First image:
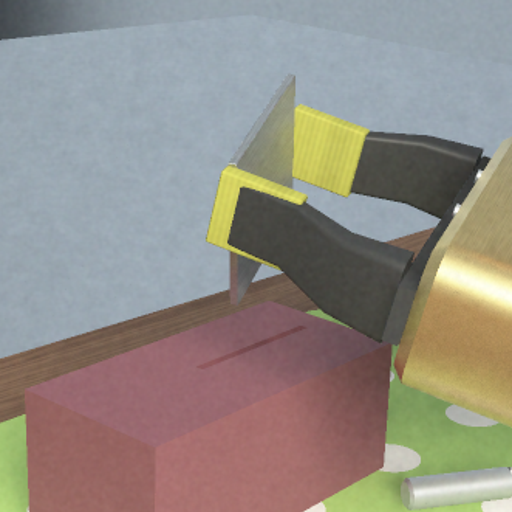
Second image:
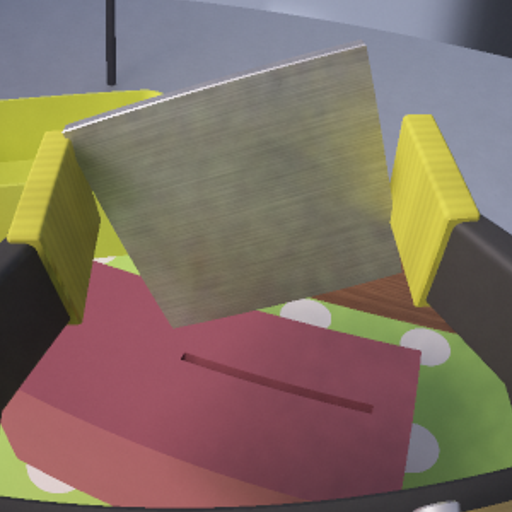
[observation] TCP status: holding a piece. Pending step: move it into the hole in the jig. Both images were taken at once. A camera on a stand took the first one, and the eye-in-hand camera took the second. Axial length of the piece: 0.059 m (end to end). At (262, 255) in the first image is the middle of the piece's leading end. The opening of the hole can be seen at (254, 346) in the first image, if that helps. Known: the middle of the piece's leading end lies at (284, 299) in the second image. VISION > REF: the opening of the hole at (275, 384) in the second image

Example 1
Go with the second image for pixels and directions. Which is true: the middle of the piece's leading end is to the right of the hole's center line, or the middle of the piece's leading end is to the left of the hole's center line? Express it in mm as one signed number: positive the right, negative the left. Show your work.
Leading end at (284, 299), hole at (275, 384)
Gap along the axis ≈ 36.1 mm
Pushed straight in, it lands at (272, 391)
Its miss has a component of 1.6 px to the left
Scale that way ≈ 3.47 px/mm
Offset = 1.6 / 3.47 = 0.5 mm
Answer: -0.5

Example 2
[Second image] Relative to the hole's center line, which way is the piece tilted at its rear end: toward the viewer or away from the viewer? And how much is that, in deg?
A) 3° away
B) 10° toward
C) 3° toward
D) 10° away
B

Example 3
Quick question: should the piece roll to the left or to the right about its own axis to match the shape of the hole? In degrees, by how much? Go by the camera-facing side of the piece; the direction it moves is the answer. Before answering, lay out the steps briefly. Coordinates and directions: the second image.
Across its leading end, its midline runs from (173, 324) to (400, 269)
Matched to the hole, that would run from (182, 292) to (404, 304)
So it's rolled about 22° to the right
Answer: Left, 22°

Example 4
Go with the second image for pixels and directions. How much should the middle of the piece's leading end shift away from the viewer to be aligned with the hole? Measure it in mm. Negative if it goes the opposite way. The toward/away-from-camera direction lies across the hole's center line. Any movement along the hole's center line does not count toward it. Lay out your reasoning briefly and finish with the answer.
The second image: leading end at (284, 299), hole at (275, 384)
The first image: leading end at (262, 255), hole at (254, 346)
Let g be the gap along the axis, d the offset away from the second image's camera, and s the offset to the right in the second image
s ≈ -0.5 mm
In the second image it looks 20.9 mm out along the axis: 0.63 g + 0.77 d = 20.9
In the first image it looks 32.8 mm out along the axis: 0.93 g + 0.19 d + 0.33 s = 32.8
Solving: g = 35.9 mm, d = -2.2 mm
Answer: 2.2

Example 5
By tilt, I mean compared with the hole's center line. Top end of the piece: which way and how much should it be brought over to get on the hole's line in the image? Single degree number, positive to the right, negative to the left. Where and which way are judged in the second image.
18°

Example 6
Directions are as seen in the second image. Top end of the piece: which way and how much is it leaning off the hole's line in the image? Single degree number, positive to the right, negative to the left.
-18°

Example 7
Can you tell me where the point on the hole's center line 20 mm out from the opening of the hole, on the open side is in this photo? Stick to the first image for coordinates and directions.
(255, 295)

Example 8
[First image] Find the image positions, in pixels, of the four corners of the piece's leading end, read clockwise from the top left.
(285, 209), (292, 211), (237, 306), (230, 304)

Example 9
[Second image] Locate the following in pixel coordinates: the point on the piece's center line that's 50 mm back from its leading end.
(222, 126)

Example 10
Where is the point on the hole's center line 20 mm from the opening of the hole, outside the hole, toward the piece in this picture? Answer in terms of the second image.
(281, 337)

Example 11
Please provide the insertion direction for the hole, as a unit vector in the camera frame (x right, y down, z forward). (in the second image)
[-0.08, 0.88, 0.47]

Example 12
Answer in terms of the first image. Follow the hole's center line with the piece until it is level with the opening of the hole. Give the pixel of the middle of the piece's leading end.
(259, 348)
